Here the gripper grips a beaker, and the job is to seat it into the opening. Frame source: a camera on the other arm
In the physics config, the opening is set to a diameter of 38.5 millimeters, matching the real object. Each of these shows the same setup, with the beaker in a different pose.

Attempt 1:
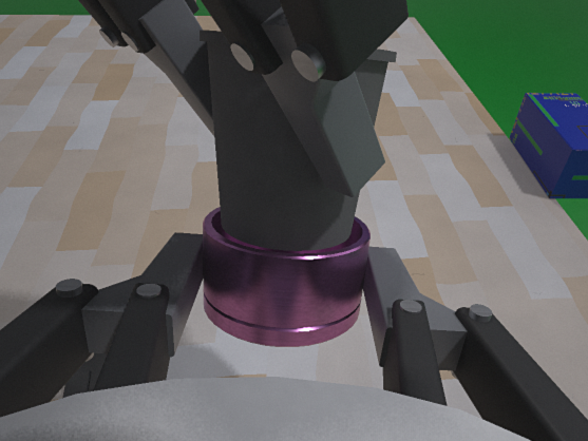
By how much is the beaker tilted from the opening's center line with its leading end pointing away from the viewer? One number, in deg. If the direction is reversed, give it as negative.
0

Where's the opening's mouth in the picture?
[288, 223]

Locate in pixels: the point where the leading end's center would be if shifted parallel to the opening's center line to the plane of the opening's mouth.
[287, 225]

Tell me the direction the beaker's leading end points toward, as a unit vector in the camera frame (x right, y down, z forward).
[-0.10, 0.91, 0.39]

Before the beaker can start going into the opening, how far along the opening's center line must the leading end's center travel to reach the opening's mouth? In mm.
0.2 mm

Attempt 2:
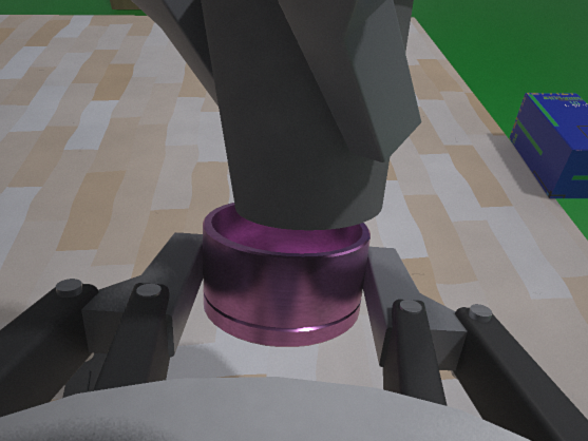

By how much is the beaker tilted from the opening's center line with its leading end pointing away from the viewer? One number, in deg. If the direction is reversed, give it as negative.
+1

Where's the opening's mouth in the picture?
[288, 223]

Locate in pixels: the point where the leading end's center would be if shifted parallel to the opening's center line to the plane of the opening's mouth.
[305, 244]

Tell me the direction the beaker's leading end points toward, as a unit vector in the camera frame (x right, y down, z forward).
[-0.01, 0.91, 0.41]

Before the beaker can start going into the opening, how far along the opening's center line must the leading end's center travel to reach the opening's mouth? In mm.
9.9 mm

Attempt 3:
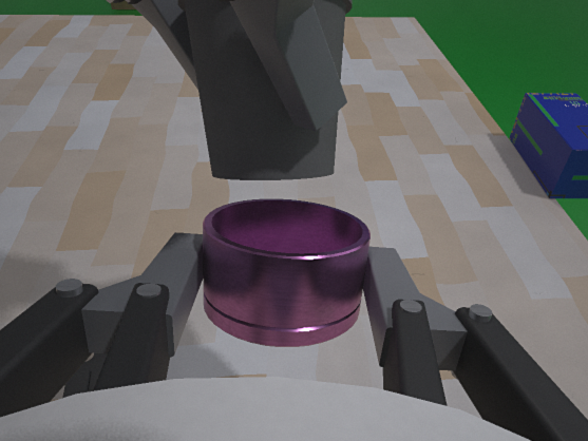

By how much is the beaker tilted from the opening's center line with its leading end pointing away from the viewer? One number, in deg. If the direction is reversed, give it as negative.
-8

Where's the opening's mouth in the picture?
[288, 223]

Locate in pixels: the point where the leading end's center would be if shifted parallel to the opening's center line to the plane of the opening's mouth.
[271, 208]

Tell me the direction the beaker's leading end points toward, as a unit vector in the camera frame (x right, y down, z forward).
[0.01, 0.96, 0.26]

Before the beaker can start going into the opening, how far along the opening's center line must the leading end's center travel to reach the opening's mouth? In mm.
9.9 mm

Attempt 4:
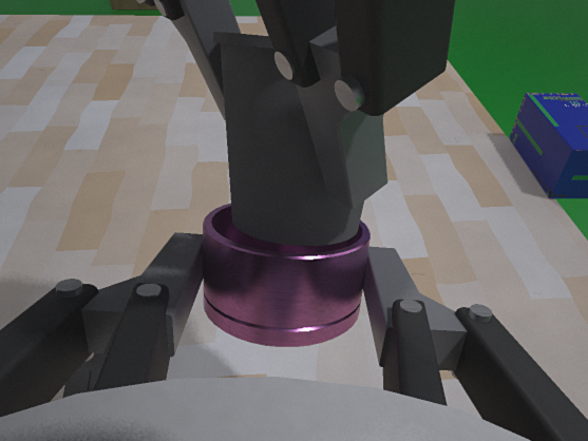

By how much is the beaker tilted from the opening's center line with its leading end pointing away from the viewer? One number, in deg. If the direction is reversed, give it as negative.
0

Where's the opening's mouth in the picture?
[288, 223]

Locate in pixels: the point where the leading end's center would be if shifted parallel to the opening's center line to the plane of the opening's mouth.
[295, 222]

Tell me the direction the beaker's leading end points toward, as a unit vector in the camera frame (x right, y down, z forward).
[-0.10, 0.92, 0.39]

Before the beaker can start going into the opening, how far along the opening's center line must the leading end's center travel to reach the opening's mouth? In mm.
0.2 mm

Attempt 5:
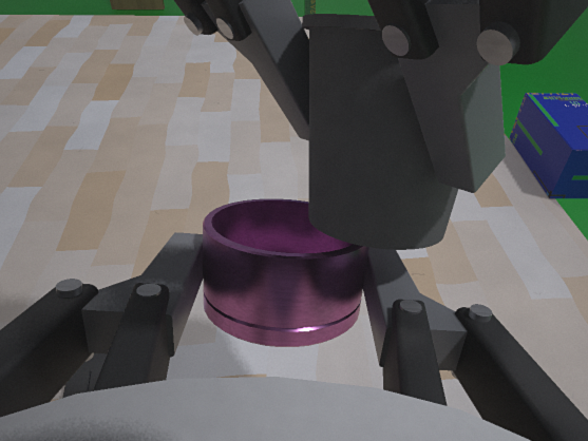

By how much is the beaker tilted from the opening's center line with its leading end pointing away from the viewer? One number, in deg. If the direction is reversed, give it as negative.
0

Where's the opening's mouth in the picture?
[288, 223]

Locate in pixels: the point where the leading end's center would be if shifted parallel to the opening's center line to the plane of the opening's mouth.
[373, 241]

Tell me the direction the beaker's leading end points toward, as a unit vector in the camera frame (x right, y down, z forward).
[-0.10, 0.91, 0.39]

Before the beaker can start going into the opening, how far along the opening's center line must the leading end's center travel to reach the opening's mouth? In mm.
4.8 mm
